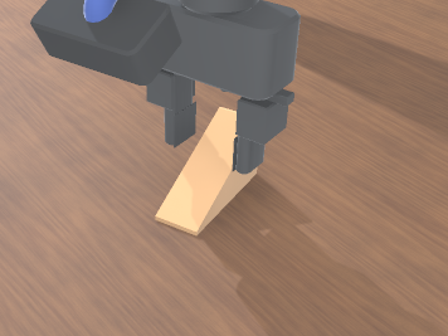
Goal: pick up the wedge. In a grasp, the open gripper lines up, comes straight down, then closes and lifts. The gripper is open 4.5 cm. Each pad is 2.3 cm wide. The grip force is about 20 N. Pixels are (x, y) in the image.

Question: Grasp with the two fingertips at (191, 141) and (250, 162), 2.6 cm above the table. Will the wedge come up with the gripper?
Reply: Yes.
